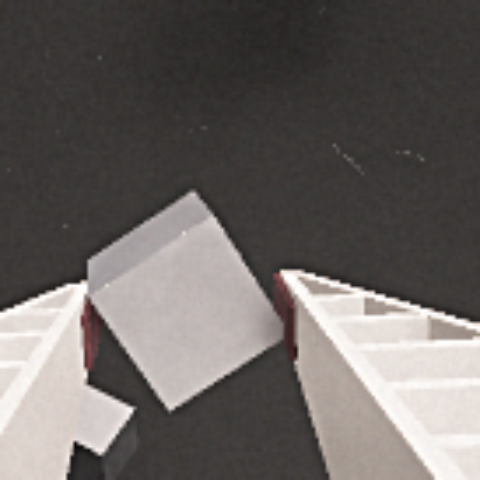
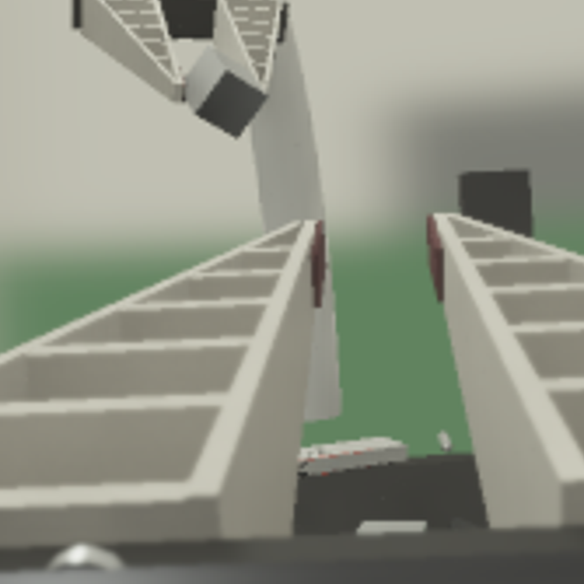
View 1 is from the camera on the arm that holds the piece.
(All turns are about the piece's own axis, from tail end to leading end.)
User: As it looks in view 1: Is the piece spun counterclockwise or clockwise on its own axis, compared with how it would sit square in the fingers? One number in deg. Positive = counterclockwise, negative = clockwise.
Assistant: 30.0

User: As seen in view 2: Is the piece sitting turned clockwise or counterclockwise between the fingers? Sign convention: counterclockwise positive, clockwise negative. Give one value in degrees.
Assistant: -30.0
